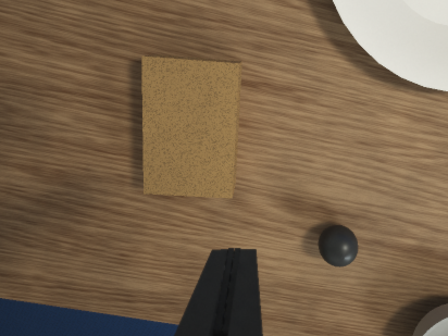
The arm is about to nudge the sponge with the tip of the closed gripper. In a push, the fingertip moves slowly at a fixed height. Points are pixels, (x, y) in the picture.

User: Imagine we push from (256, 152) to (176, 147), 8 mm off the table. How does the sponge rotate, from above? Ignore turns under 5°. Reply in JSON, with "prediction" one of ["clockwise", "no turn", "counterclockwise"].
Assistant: {"prediction": "clockwise"}
